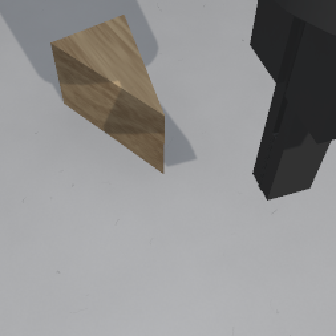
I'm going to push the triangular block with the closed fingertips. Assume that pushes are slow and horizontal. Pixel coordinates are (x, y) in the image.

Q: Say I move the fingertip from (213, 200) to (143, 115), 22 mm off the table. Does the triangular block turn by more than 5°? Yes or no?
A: No

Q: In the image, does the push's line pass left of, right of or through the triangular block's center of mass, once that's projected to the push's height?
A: Through it

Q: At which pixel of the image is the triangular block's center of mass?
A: (114, 86)

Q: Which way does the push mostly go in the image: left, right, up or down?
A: up
